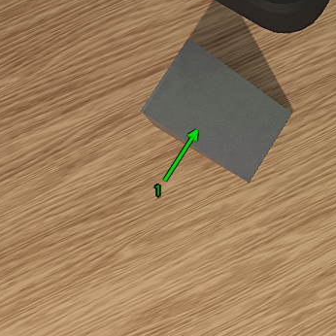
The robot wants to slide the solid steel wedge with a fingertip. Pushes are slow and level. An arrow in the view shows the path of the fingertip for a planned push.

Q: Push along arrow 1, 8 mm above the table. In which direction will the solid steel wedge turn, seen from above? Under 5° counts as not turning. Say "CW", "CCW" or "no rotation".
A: no rotation
